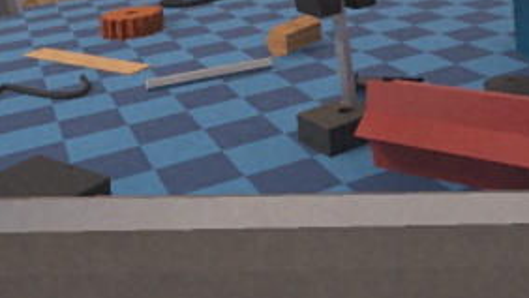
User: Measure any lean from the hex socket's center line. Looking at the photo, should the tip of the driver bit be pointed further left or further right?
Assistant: It should be pointed further left.
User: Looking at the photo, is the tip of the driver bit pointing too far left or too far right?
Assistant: It's pointing too far right.
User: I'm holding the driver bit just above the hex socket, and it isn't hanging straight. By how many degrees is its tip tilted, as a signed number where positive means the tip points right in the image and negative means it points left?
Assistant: 3°
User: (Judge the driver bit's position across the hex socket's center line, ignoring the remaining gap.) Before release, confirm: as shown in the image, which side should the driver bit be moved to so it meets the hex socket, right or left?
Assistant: Left
